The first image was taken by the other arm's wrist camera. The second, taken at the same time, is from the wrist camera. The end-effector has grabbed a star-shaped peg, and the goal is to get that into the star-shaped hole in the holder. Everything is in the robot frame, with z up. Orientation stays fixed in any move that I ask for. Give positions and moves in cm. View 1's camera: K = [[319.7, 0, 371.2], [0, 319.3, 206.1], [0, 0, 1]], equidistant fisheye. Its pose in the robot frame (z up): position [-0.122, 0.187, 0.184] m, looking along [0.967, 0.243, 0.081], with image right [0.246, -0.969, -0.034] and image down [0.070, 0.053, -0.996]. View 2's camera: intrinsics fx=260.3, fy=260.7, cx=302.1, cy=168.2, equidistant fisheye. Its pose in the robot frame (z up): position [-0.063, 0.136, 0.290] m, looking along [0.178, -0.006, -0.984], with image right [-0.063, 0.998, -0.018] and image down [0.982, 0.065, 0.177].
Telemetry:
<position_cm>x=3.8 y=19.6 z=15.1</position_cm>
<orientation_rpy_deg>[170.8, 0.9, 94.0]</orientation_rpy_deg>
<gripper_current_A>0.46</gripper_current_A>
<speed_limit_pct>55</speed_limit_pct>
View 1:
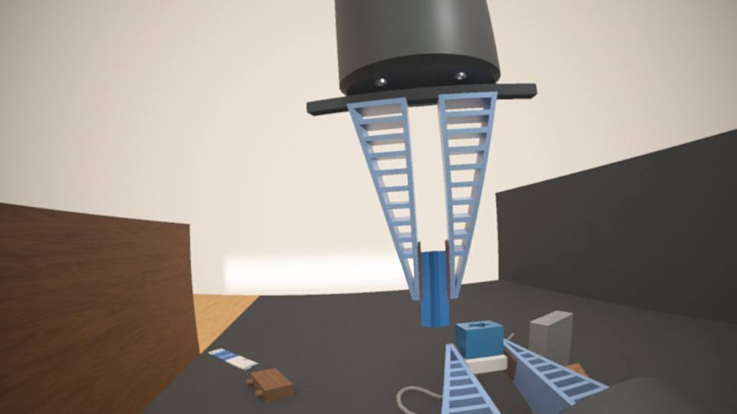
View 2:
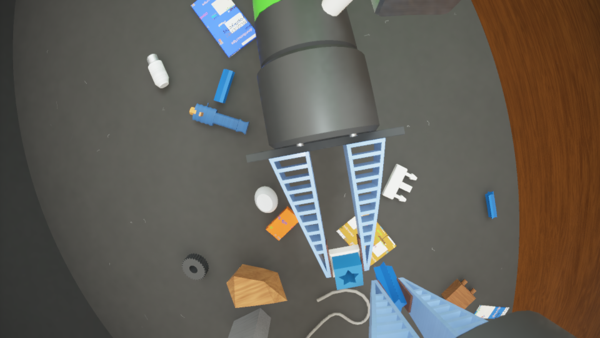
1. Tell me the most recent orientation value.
[170.8, 0.9, 94.0]
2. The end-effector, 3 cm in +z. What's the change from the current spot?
x=0.0 y=0.0 z=3.0
